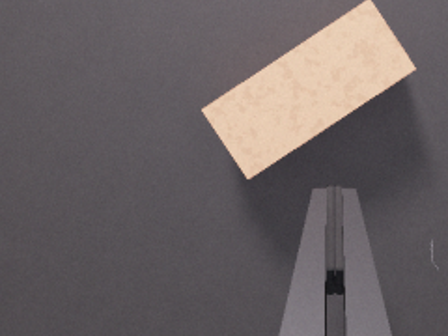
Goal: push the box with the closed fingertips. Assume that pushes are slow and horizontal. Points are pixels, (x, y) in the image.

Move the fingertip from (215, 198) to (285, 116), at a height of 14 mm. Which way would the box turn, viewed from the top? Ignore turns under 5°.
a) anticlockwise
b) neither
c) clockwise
b
